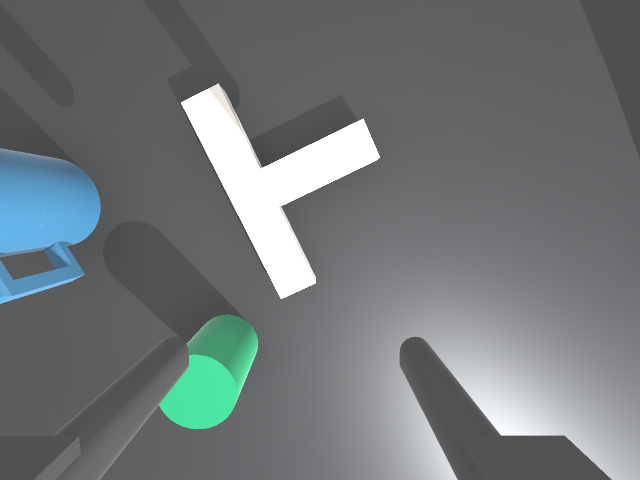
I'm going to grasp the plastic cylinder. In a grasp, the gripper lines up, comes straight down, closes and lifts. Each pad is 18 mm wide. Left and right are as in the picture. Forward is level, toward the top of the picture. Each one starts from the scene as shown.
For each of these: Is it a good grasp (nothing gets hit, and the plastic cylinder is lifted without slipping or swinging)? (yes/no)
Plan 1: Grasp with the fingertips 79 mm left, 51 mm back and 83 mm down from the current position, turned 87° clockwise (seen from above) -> yes
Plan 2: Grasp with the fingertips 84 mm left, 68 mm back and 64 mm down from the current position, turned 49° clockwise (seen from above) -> no
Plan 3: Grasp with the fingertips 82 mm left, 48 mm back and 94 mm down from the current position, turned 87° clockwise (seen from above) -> yes
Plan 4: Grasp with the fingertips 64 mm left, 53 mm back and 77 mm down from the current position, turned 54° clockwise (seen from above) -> yes
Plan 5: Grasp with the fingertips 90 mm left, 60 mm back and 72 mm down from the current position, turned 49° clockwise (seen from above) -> no
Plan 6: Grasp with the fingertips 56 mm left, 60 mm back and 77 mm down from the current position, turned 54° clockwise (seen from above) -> yes
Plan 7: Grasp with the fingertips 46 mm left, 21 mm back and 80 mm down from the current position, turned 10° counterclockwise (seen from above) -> no
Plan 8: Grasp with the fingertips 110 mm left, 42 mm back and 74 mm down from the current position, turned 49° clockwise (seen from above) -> no
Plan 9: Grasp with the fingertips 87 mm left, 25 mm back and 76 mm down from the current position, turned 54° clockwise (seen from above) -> no
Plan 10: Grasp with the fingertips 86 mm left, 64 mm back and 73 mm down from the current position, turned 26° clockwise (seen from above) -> no
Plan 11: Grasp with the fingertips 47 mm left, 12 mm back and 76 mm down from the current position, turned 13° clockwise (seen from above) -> no
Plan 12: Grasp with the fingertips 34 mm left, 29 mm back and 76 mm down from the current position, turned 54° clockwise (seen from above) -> no
